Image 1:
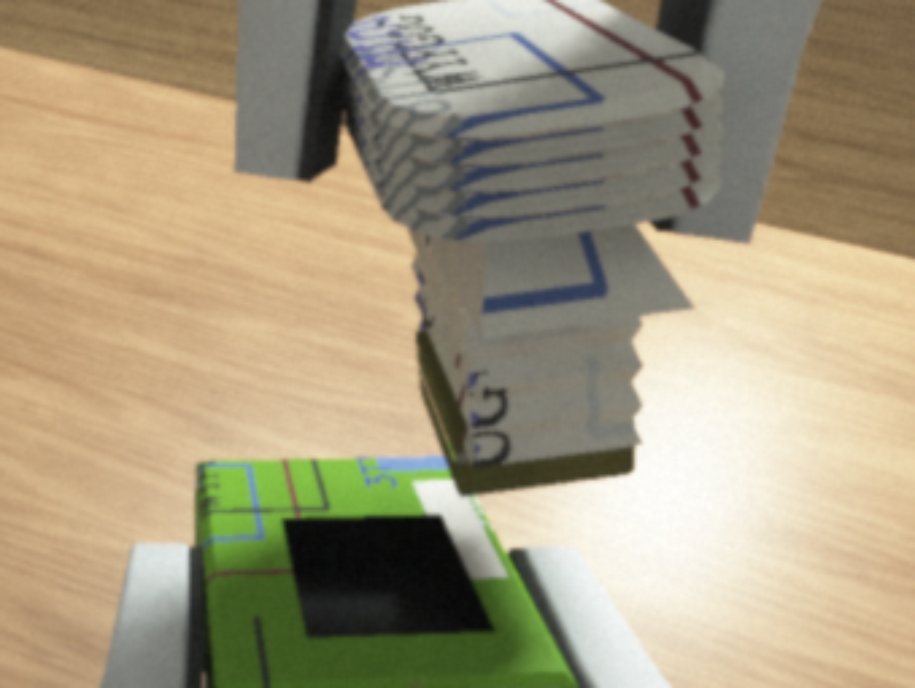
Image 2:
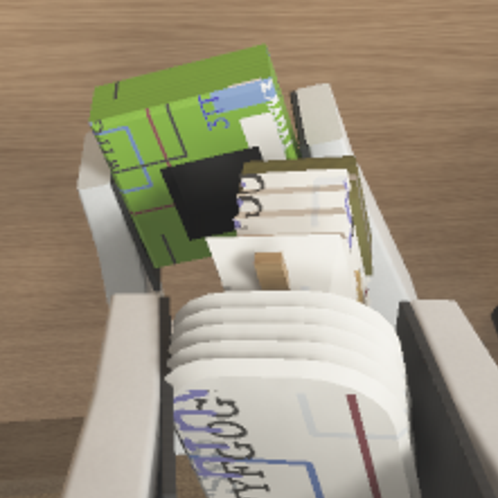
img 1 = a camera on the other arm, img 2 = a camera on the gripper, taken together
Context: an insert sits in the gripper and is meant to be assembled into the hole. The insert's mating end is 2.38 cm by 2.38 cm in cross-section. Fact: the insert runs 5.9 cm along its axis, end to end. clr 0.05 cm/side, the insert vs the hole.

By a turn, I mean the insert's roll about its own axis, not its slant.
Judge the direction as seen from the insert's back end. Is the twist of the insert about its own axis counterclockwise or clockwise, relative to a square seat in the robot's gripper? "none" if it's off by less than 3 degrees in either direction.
counterclockwise
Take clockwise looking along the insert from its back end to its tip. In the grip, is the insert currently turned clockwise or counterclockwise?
counterclockwise
